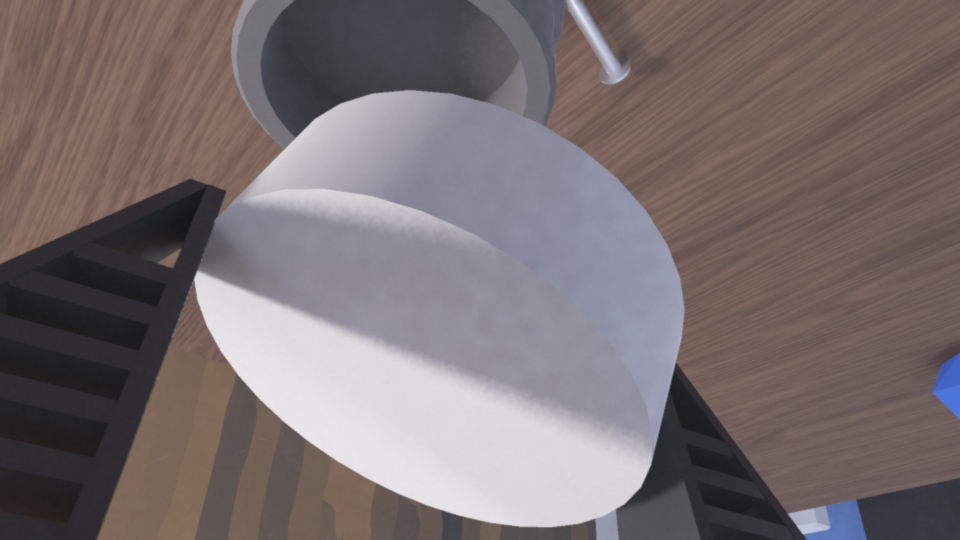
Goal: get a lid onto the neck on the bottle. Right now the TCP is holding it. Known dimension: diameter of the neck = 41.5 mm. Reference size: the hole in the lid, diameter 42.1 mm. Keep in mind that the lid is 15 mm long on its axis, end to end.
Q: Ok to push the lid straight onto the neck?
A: No. Swing the lid's back end 21 deg to the right and 8 deg further from the camera, pivoting on its leading end. Move the lid 10.6 mm to the left and 1.7 mm nearer to the camera. Then push it straight on.
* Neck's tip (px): (395, 94)
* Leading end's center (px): (466, 281)
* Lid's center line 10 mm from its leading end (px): (429, 347)
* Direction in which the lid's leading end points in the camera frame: [0.37, -0.66, 0.66]
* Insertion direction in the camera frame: [0.04, -0.83, 0.56]
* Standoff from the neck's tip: 26.5 mm
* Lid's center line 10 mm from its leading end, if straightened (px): (462, 362)
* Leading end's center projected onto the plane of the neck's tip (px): (475, 113)
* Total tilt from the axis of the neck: 22 deg
